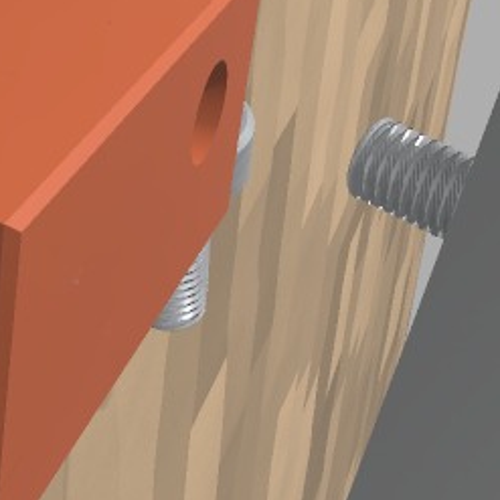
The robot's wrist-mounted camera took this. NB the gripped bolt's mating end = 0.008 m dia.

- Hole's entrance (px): (209, 112)
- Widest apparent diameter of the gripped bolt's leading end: 85 px
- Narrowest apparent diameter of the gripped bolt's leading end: 33 px
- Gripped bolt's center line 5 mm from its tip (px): (417, 178)
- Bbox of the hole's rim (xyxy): [191, 59, 227, 165]
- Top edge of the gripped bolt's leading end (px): (387, 117)
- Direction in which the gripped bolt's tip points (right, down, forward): [-0.87, -0.39, 0.32]
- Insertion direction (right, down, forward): [-0.97, -0.24, 0.03]
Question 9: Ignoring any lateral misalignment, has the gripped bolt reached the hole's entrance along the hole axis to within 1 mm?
No
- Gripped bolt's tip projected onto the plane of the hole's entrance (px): (224, 120)
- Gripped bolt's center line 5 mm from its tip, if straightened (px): (424, 169)
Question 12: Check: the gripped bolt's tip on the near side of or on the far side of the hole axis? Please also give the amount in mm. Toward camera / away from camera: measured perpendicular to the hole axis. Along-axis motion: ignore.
Far side, 7 mm
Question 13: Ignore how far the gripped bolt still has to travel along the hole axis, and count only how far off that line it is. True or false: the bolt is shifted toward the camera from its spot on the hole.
False
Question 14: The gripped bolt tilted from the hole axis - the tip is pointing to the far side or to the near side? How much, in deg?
Far side, 17°
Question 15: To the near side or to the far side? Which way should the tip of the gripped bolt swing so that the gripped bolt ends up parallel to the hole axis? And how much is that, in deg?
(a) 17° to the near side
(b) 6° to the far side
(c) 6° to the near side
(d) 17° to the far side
a
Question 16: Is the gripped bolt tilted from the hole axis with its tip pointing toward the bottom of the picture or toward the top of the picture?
Up
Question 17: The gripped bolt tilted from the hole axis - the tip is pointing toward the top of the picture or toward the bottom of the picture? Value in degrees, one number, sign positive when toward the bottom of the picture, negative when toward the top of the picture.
-11
